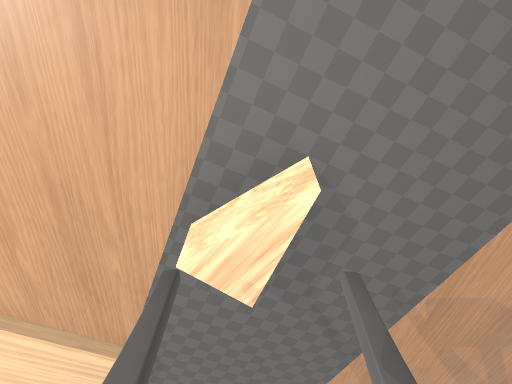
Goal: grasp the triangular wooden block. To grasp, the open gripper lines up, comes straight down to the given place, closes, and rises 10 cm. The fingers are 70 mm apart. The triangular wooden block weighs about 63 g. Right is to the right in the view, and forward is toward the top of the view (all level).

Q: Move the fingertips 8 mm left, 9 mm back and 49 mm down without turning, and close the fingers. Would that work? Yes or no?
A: Yes

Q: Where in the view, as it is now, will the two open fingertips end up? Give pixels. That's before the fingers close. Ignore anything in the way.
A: [188, 223] and [305, 224]

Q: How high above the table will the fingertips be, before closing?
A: 23 mm
